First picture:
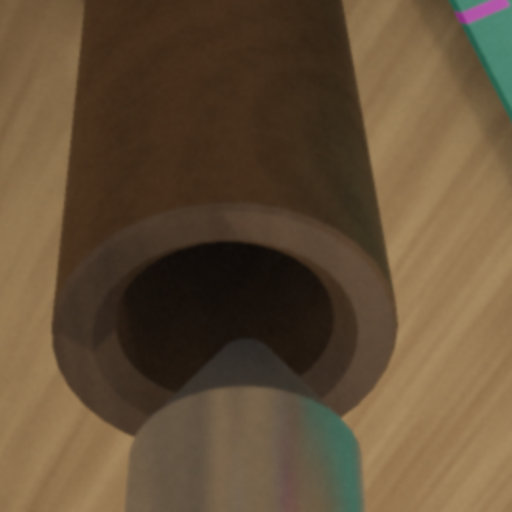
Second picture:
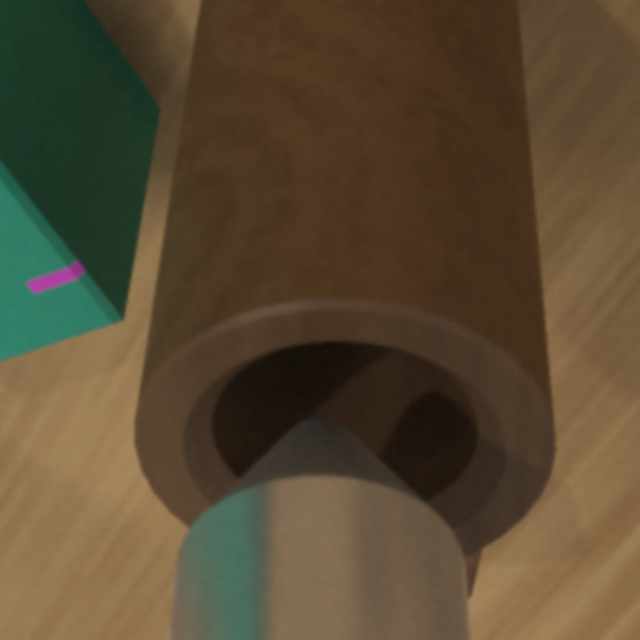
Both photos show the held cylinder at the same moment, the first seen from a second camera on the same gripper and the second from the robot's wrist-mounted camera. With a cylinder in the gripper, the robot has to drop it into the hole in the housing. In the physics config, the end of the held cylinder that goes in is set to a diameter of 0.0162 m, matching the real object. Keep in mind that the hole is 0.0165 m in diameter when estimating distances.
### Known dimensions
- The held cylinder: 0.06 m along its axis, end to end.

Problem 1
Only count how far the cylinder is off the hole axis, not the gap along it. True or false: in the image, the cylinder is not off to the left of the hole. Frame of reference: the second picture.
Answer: False
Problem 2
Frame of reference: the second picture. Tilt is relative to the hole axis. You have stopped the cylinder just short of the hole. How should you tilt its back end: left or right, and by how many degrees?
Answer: Left, 2°
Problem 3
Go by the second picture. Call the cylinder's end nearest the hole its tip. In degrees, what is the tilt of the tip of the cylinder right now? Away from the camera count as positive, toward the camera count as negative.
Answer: +2°
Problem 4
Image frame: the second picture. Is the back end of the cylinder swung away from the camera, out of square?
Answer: No
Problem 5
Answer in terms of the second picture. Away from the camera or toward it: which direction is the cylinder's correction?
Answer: Away from the camera.
